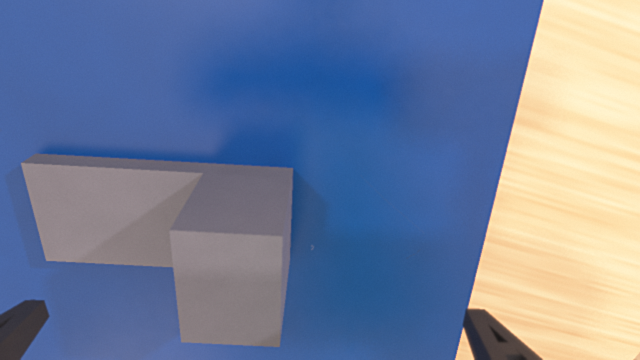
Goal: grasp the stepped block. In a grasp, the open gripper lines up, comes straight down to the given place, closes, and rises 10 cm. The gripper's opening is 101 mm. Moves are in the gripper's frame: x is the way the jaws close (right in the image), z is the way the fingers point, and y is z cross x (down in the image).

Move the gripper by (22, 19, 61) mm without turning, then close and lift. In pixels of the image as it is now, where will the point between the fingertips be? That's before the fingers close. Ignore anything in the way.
(337, 240)

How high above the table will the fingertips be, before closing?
22 mm

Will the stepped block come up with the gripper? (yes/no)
no
